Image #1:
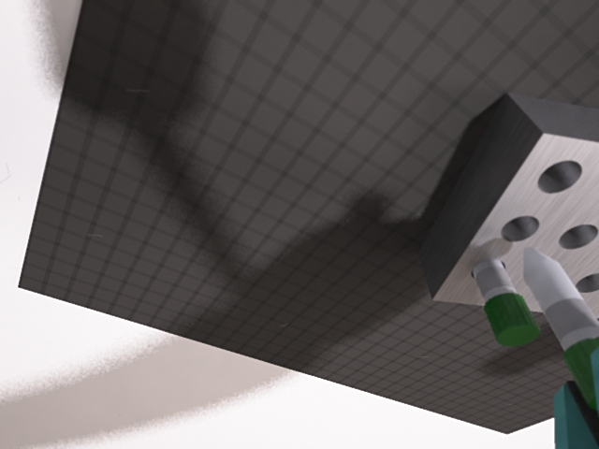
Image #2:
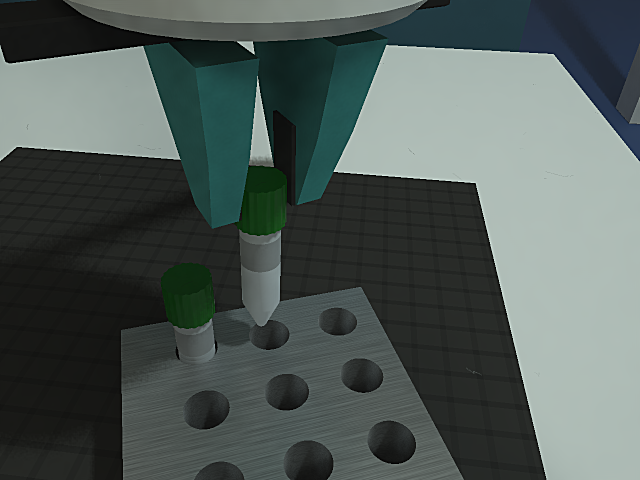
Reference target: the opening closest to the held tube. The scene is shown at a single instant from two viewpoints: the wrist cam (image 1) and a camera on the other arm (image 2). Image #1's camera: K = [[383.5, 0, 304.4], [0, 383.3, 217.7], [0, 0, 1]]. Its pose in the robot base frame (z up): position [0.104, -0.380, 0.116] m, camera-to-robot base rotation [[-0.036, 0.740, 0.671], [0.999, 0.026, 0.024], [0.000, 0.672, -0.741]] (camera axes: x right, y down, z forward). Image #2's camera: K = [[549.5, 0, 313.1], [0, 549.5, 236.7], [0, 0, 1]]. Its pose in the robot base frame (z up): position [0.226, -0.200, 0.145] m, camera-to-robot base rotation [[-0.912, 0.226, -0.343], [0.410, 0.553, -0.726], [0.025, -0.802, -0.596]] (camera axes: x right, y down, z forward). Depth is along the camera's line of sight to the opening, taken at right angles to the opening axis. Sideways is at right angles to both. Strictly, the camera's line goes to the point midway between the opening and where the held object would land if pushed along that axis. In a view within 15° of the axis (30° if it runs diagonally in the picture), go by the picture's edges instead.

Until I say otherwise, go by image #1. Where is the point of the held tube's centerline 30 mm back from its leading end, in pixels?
(578, 332)
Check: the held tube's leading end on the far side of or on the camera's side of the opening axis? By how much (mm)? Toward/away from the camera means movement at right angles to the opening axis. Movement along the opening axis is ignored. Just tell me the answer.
Far side, 2.5 mm
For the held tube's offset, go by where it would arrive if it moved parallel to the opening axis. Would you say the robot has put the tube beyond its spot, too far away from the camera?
Yes
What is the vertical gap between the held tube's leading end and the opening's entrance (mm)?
6.6 mm
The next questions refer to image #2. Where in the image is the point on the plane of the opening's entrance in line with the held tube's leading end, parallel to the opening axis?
(262, 339)
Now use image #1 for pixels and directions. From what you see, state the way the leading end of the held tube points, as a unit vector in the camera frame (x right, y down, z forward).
[0.00, -0.65, 0.76]
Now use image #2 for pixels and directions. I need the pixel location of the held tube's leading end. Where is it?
(261, 323)
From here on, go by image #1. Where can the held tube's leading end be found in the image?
(527, 249)
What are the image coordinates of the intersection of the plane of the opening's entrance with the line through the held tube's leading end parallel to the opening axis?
(519, 234)
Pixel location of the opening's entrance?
(519, 229)
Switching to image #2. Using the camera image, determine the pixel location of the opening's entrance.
(269, 334)
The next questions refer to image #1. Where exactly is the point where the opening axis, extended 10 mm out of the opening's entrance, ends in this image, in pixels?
(533, 251)
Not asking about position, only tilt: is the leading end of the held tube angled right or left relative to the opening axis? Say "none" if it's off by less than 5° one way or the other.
none
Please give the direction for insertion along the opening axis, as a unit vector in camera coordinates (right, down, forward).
[0.00, -0.67, 0.74]
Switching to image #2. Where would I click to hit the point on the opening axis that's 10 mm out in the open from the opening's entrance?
(268, 309)
